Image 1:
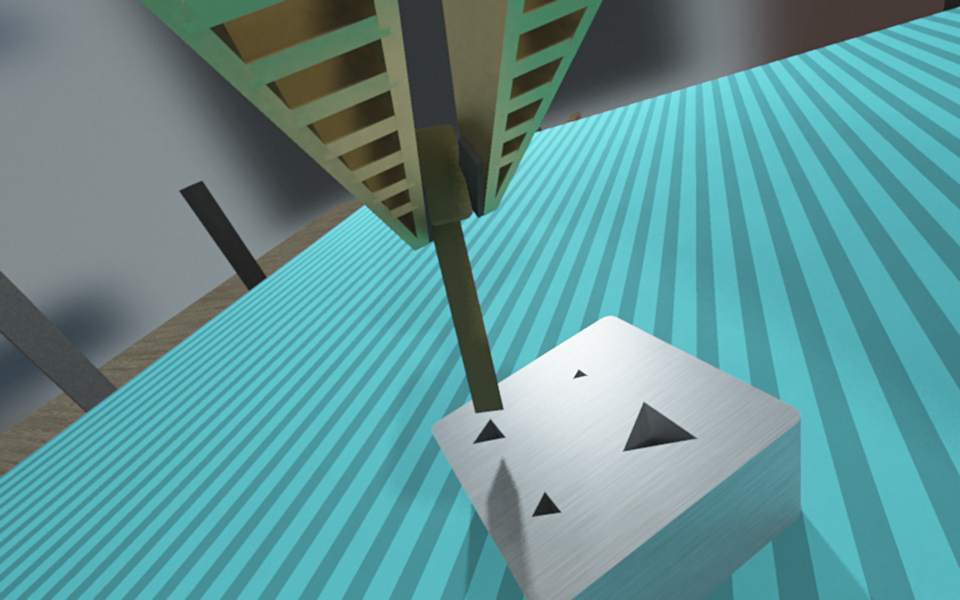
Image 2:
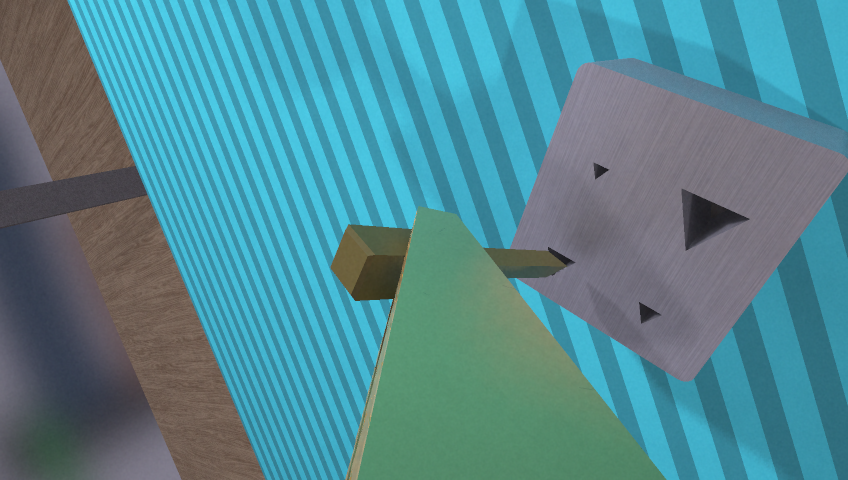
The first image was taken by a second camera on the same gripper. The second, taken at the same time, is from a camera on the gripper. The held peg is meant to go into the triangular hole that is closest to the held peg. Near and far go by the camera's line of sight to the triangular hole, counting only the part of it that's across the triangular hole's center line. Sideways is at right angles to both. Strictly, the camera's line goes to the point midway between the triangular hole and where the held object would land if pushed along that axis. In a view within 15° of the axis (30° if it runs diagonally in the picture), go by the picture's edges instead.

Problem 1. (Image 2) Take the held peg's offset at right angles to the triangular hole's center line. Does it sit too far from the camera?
No.
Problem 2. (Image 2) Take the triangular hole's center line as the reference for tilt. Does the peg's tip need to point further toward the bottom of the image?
No
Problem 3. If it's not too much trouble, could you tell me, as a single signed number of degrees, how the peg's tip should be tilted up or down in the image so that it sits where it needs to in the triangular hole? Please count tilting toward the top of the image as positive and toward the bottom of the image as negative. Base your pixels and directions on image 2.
+20°
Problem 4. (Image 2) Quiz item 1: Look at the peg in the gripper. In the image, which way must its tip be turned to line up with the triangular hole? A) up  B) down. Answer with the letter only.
A
